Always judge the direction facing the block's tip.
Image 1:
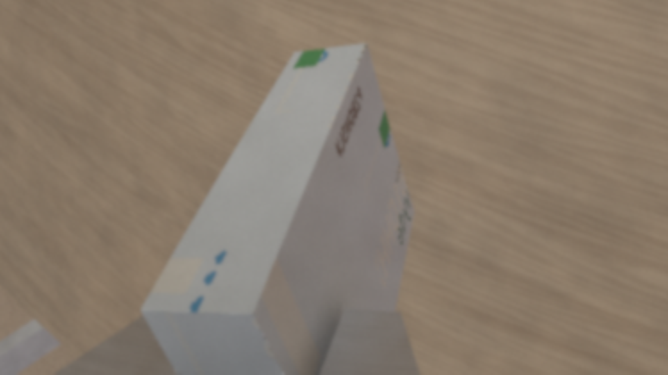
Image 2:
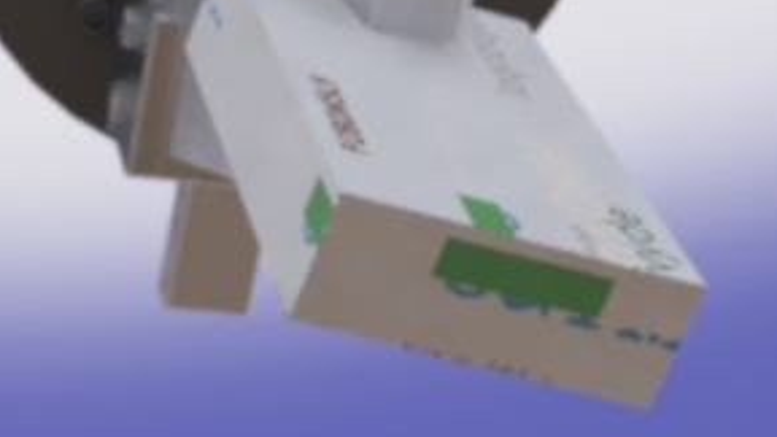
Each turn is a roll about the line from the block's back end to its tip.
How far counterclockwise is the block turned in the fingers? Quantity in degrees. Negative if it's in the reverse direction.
-10
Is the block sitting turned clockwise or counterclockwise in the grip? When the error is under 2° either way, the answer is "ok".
clockwise
